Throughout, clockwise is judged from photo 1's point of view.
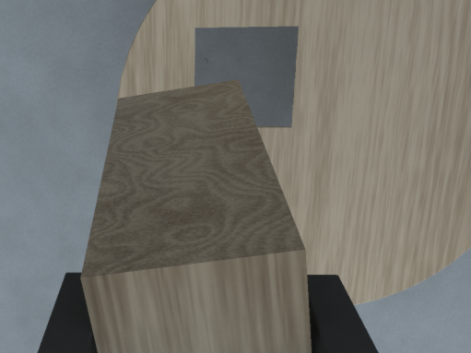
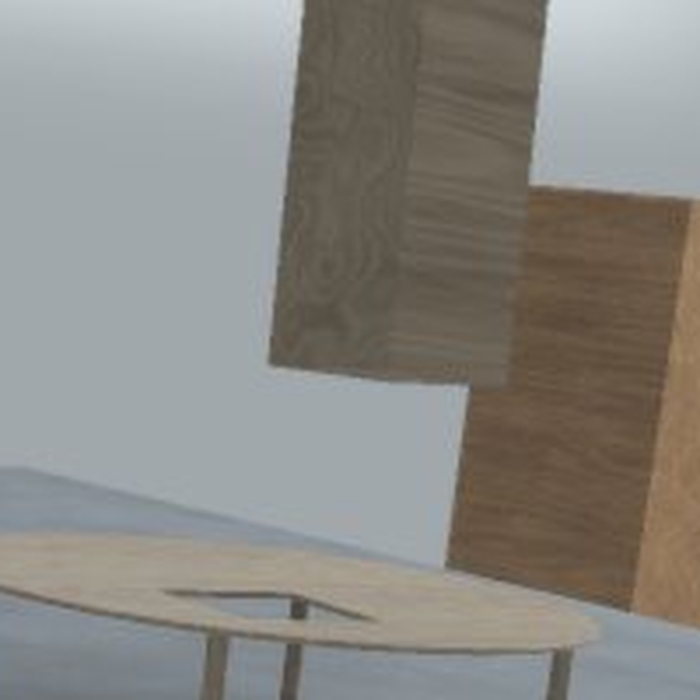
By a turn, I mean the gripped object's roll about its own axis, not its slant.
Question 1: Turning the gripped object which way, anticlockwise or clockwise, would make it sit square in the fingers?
Clockwise
